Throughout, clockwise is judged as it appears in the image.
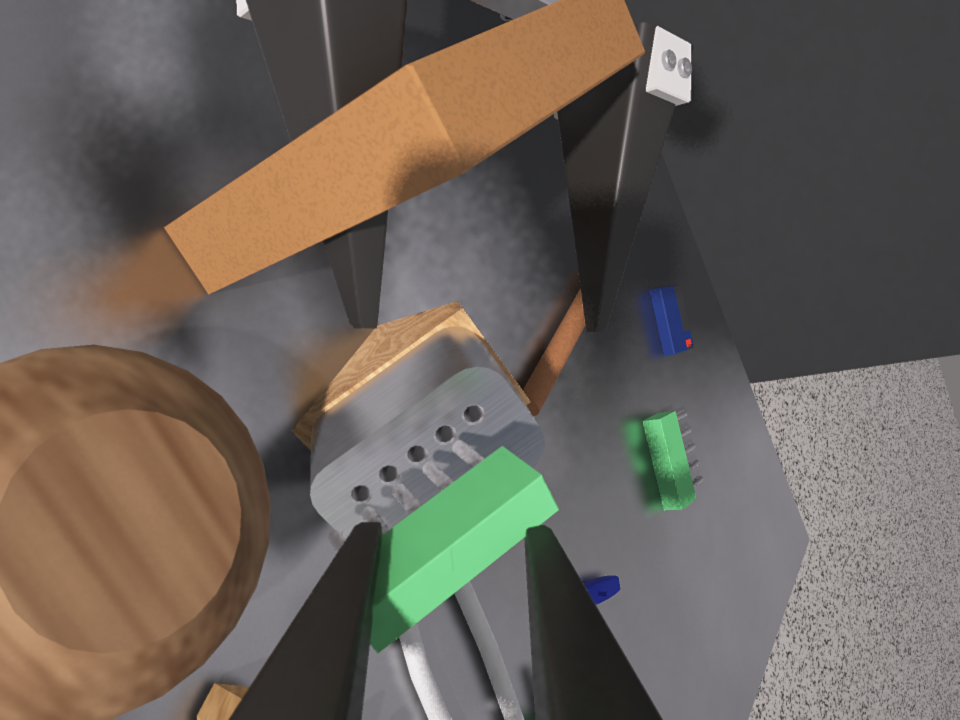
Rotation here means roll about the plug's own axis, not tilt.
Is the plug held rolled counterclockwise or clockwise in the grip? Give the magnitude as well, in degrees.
counterclockwise, 29°
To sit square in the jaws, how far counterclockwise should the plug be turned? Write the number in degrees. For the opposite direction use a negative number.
-29
